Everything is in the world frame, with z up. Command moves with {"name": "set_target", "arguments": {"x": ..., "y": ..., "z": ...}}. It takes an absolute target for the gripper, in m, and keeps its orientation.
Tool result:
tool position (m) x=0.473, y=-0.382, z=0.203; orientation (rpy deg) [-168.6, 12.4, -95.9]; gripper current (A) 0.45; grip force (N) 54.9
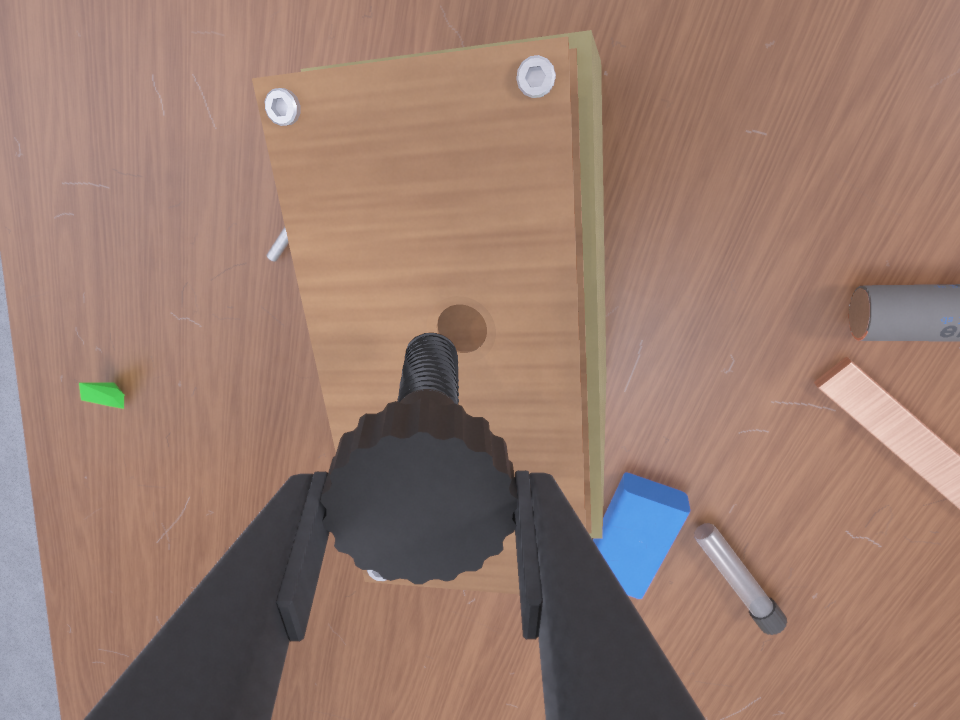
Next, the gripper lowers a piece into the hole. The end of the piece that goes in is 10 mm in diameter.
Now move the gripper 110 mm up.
{"name": "set_target", "arguments": {"x": 0.473, "y": -0.382, "z": 0.313}}
